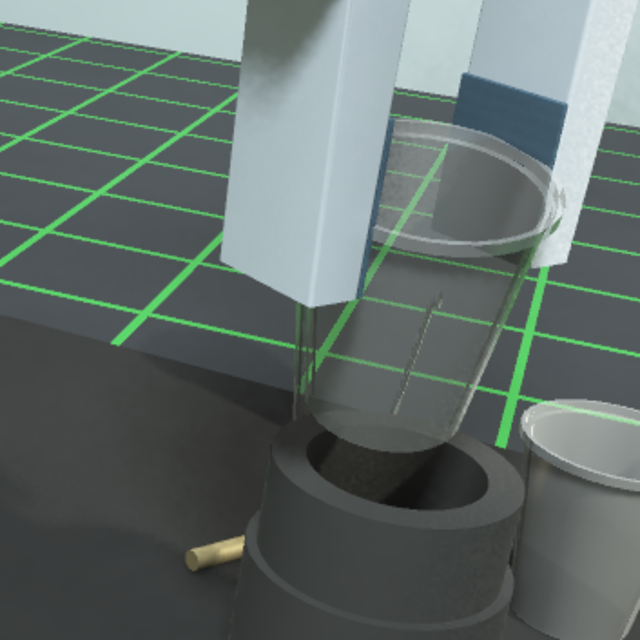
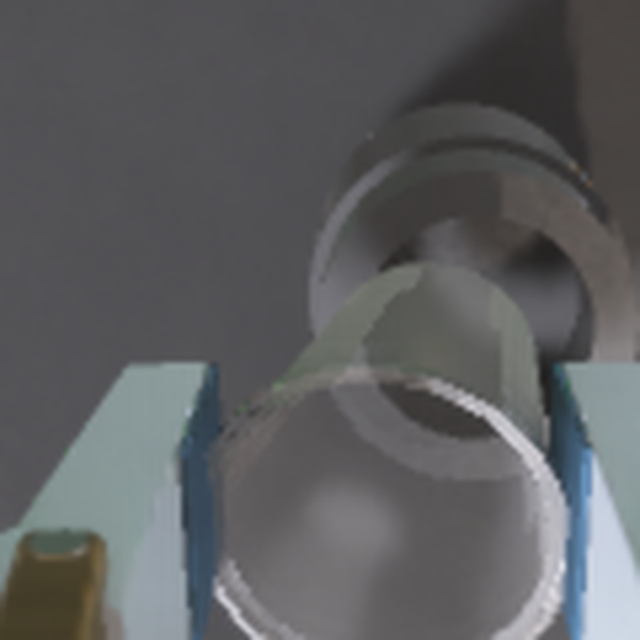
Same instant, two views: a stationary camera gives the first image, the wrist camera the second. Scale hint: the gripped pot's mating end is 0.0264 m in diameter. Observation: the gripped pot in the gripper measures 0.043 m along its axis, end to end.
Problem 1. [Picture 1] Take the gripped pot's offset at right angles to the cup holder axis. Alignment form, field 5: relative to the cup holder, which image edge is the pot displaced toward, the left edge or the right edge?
Left edge

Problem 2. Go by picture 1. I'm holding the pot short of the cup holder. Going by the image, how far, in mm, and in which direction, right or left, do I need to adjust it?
4.4 mm, right

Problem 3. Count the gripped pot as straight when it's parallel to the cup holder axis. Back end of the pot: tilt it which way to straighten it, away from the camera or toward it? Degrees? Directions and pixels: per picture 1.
Away from the camera, 13°

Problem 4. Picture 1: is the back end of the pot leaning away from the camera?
no

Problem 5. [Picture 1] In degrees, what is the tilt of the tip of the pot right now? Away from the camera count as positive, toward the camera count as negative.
+13°

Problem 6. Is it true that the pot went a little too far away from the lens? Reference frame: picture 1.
No
